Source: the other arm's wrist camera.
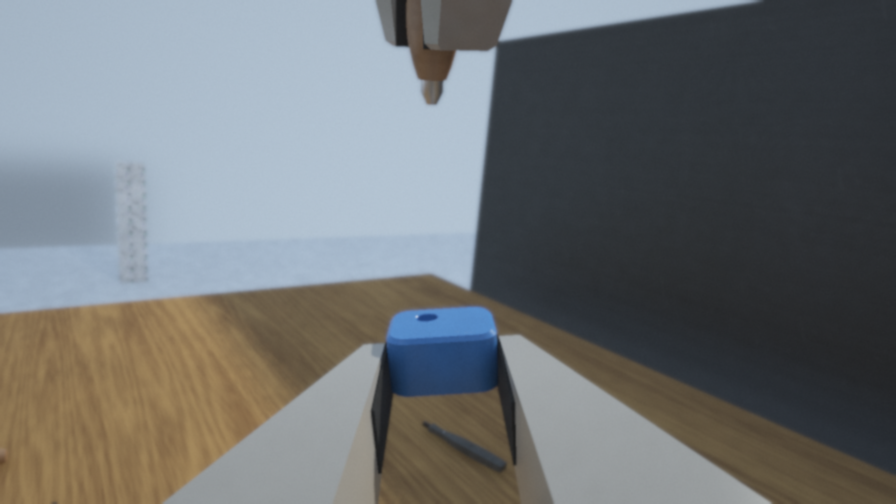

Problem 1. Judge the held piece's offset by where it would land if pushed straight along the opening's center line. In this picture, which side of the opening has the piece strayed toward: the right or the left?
It has strayed toward the right.
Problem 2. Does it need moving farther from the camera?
Yes.
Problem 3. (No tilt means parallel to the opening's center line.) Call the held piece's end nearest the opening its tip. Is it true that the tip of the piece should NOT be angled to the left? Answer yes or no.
yes
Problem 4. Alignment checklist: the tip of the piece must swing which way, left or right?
right
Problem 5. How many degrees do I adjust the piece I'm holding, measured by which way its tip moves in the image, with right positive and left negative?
5°
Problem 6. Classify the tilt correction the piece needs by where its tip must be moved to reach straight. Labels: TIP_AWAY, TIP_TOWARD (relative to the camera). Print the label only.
TIP_TOWARD
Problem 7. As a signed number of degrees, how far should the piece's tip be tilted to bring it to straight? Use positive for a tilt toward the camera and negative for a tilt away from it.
+11°
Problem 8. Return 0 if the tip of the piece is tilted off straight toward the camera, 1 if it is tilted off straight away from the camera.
1
